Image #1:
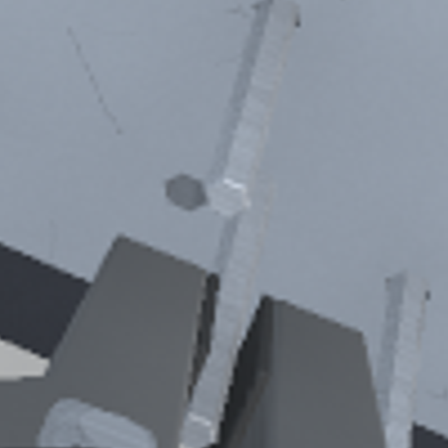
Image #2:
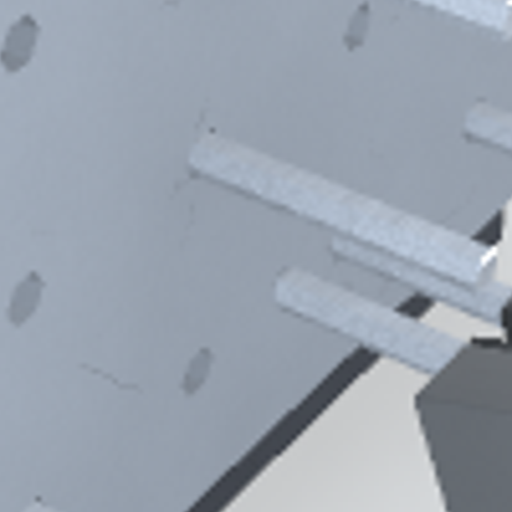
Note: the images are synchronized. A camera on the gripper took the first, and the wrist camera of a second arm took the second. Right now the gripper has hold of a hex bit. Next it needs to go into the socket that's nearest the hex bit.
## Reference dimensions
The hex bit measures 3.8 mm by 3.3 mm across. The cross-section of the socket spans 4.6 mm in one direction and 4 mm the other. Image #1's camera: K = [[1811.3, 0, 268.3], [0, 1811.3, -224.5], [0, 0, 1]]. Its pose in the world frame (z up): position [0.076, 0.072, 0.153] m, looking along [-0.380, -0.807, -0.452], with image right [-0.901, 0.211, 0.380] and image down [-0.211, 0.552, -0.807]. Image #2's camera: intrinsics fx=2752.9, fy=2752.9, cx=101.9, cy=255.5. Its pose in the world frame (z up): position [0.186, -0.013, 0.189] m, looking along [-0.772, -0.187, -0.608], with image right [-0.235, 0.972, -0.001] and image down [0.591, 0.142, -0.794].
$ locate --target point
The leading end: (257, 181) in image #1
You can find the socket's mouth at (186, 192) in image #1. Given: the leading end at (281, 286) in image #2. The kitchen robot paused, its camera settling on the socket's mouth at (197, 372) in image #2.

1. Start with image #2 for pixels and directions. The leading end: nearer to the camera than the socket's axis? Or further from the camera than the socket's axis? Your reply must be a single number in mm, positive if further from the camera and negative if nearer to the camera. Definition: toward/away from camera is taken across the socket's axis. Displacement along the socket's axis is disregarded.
-2.5
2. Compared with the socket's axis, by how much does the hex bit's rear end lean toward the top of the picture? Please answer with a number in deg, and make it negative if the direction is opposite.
0
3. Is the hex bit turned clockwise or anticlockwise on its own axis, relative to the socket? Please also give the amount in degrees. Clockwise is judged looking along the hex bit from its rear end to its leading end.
Unclear from this view: somewhere between 9 degrees clockwise and 21 degrees anticlockwise. A closer look or another angle would help.
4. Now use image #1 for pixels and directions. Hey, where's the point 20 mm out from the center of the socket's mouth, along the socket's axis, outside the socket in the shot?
(140, 339)
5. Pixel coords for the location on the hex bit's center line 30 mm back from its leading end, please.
(194, 428)
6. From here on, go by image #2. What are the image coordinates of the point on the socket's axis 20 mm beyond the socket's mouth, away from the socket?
(398, 465)
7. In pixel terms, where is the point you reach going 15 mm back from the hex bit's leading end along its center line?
(436, 354)
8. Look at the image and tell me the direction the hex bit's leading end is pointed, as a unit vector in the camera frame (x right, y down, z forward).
[-0.81, -0.36, 0.47]
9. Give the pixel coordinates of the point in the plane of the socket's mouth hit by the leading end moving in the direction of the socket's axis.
(231, 264)
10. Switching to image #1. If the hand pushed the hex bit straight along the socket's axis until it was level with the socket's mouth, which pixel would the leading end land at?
(265, 148)
